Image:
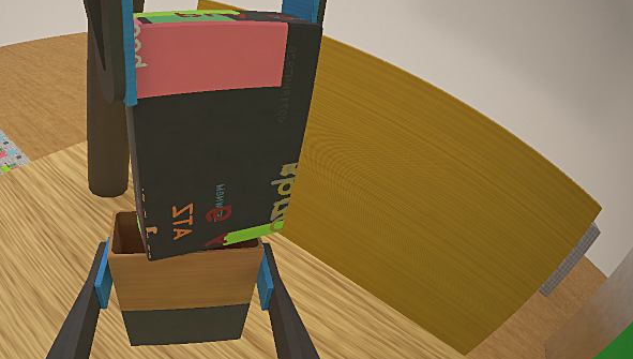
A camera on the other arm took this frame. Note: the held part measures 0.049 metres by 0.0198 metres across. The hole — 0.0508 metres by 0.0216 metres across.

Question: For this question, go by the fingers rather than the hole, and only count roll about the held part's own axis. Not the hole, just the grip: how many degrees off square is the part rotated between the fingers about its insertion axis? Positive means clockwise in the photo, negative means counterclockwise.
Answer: 13°
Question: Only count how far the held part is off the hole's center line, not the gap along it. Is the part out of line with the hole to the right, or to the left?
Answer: right
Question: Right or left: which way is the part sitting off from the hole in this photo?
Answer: right
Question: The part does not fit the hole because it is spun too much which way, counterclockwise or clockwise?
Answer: counterclockwise
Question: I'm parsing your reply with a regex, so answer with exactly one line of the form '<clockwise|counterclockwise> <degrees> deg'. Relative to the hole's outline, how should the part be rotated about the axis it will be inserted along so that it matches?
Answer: clockwise 12 deg
